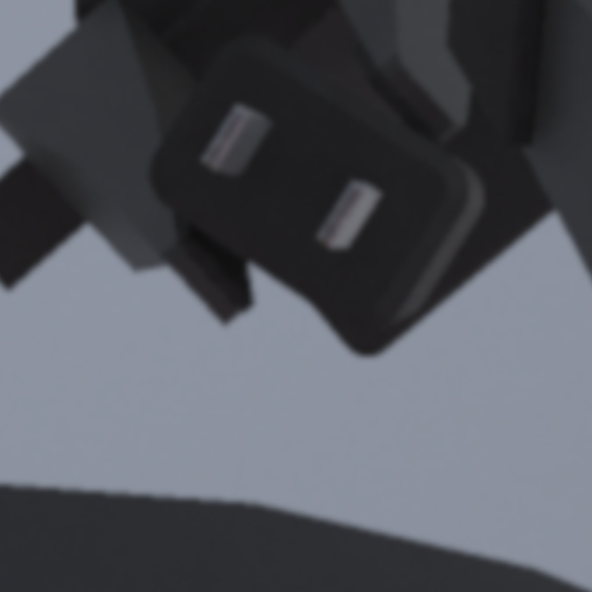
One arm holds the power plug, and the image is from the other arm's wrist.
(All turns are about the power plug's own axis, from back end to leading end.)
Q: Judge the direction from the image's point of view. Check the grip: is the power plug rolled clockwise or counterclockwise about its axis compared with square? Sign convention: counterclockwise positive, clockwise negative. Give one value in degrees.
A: 17
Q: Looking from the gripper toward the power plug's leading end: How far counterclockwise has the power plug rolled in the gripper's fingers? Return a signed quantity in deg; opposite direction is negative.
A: -17
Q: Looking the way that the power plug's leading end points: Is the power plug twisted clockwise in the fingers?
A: Yes
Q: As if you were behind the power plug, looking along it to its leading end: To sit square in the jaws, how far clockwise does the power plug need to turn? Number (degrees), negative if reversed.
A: -17
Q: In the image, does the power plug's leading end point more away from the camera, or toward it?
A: Toward
